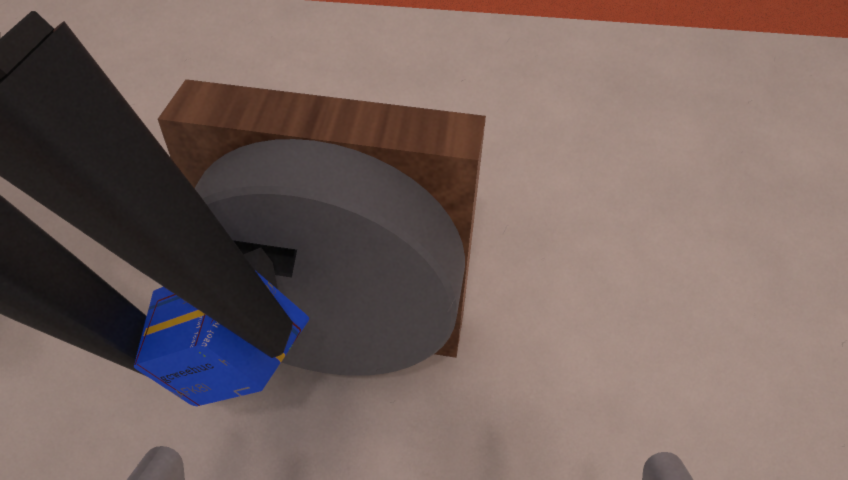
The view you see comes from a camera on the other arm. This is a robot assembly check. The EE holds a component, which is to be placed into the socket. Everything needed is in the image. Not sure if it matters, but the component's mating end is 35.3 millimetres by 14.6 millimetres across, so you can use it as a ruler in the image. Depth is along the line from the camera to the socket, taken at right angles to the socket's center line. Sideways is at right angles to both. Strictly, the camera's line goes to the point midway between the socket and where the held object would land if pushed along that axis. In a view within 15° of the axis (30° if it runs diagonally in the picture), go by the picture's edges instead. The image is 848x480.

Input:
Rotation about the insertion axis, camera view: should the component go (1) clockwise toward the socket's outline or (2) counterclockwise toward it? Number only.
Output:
1
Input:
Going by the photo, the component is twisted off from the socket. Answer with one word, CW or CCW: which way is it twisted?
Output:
CCW
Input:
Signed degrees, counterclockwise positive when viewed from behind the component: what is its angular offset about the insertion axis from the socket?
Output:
+36
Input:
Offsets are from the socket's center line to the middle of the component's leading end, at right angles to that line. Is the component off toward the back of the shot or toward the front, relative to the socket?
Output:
Toward the back
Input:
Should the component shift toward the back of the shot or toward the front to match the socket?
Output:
Toward the front
